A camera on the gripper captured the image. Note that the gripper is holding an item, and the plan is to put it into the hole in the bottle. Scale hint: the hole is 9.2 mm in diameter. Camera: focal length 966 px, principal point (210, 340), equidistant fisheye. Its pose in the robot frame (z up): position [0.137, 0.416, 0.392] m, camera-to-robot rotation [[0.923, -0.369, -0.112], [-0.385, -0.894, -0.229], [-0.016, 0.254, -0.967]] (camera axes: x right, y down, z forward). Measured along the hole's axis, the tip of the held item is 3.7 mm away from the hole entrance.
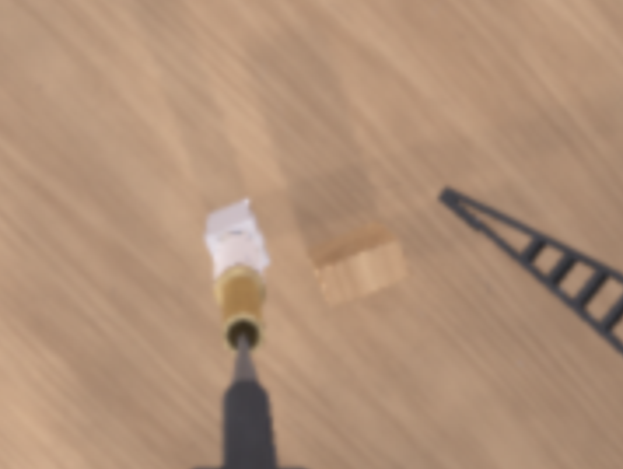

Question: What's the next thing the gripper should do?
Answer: It's lined up and straight, so push it straight in.

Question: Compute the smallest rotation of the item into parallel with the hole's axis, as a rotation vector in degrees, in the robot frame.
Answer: [0, 0, 0]

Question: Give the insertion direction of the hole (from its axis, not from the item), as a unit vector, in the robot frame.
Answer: [0.00, 0.00, -1.00]

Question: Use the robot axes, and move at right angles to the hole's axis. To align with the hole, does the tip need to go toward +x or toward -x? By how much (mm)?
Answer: +x, 0.1 mm

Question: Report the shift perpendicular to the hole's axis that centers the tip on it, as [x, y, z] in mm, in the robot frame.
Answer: [0.1, -0.5, 0.0]
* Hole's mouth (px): (243, 335)
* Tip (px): (242, 337)
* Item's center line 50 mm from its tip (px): (245, 396)
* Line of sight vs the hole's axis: 14°
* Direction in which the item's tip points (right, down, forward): [0.02, -0.25, 0.97]
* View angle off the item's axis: 15°
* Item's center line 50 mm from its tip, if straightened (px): (246, 396)
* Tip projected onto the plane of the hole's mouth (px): (242, 333)
